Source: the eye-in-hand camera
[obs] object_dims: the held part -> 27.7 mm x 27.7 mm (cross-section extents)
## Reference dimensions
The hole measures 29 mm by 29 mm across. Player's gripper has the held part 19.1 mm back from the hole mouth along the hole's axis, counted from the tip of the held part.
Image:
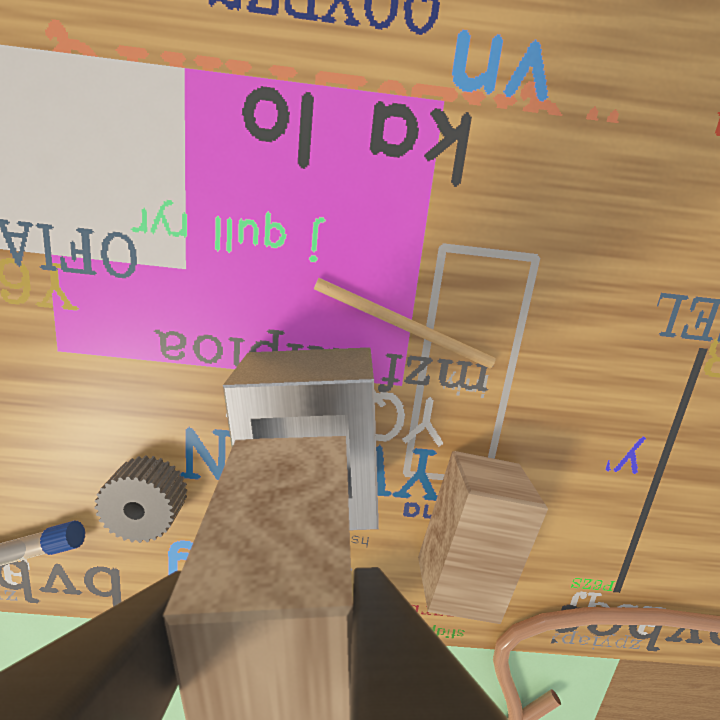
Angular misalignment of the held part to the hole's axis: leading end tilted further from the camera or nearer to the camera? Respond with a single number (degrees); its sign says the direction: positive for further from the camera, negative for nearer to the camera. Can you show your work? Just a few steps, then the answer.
If it were straight, the held part would be seen about 34° from end-on
It's seen about 35° from end-on
Its back end leans 35 - 34 = 1° further from the camera, so its leading end points nearer to the camera
So: -1
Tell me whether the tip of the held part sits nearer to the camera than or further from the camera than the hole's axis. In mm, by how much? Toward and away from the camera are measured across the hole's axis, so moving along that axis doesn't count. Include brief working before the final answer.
Leading end at (294, 482), hole at (302, 459)
Gap along the axis ≈ 19.1 mm
Pushed straight in, it lands at (302, 446)
Its miss has a component of 12.8 px nearer to the camera
Scale that way ≈ 2.91 px/mm
Offset = 12.8 / 2.91 = 4.4 mm
So: 4.4 mm nearer
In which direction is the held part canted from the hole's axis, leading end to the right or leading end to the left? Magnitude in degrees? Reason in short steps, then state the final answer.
Leading end at (294, 482)
50 mm back along its center line: (268, 664)
If it were straight, that would be at (254, 658)
The difference has a component of 14.4 px to the right
At about 6.24 px/mm, that's 14.4 / 6.24 = 2.3 mm
Its back end leans asin(2.3 / 50) = 3° that way, so its leading end points to the left
So: 3° left
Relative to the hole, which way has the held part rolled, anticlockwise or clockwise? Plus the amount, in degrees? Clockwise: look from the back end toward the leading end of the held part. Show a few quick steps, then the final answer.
Across its leading end, its midline runs from (245, 484) to (343, 480)
Matched to the hole, that would run from (245, 485) to (343, 479)
So it's rolled about 2° clockwise
So: 2° clockwise
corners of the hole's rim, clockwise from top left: (250, 418), (347, 414), (352, 498), (260, 502)
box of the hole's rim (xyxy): [250, 414, 352, 502]
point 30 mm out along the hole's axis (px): (289, 523)
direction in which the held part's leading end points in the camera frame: [-0.05, -0.34, 0.94]
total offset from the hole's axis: 4.5 mm
